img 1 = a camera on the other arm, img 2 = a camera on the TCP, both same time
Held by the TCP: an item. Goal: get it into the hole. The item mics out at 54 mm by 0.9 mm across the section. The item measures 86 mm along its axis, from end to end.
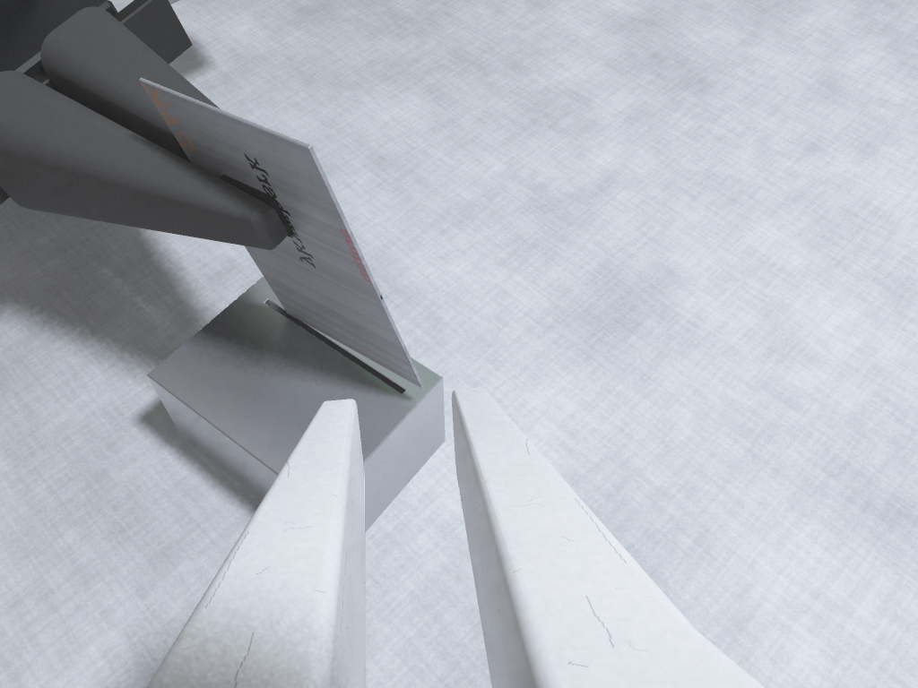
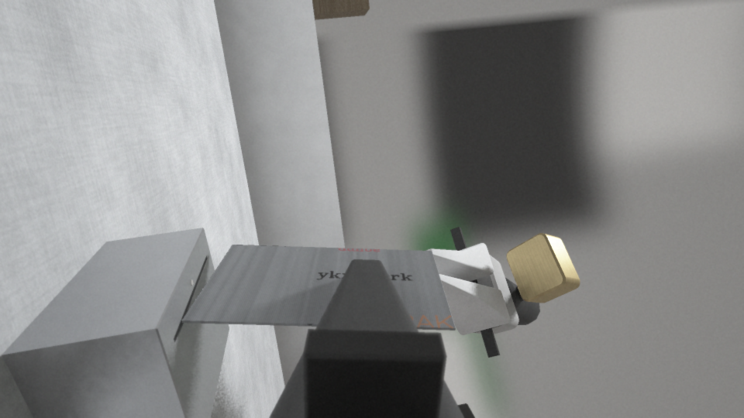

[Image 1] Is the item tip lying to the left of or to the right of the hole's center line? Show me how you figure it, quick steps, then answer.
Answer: Tip at (351, 347), hole at (332, 344)
Gap along the axis ≈ 4.6 mm
Pushed straight in, it lands at (353, 356)
Its miss has a component of 18.3 px to the right
Scale that way ≈ 3.44 px/mm
Offset = 18.3 / 3.44 = 5.3 mm
=> right
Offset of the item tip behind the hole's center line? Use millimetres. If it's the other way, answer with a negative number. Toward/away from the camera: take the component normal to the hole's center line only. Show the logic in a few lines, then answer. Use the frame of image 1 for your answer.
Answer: Image 1: tip at (351, 347), hole at (332, 344)
Image 2: tip at (210, 277), hole at (193, 292)
Let g be the gap along the axis, d the offset away from image 1's camera, and s the offset to the right in image 1
s ≈ 5.3 mm
In image 1 it looks -2.2 mm out along the axis: 0.59 g + 0.8 d - 0.01 s = -2.2
In image 2 it looks 6.3 mm out along the axis: 0.96 g - 0.27 d + 0.05 s = 6.3
Solving: g = 4.6 mm, d = -6.1 mm
=> -6.1
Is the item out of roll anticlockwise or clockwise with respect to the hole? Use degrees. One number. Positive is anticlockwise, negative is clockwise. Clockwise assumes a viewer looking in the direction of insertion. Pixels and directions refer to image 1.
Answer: 0
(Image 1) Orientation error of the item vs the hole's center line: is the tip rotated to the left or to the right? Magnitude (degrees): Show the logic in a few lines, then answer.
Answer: Tip at (351, 347)
50 mm back along its center line: (285, 230)
If it were straight, that would be at (328, 226)
The difference has a component of 43.0 px to the left
At about 4.26 px/mm, that's 43.0 / 4.26 = 10.1 mm
Its back end leans asin(10.1 / 50) = 12° that way, so its tip points to the right
=> right, 12°
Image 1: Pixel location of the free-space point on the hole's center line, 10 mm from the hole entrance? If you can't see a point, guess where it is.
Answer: (327, 323)
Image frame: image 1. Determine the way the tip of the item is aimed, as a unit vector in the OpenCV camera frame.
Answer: [0.21, 0.57, 0.80]
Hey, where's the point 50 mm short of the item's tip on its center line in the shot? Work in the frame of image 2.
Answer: (345, 281)
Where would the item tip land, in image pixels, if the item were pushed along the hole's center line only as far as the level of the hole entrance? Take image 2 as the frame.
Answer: (198, 279)
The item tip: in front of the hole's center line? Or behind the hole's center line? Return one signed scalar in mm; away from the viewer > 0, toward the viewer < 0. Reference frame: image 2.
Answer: +6.9
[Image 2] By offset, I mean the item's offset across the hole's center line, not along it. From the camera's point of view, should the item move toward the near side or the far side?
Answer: Toward the near side.
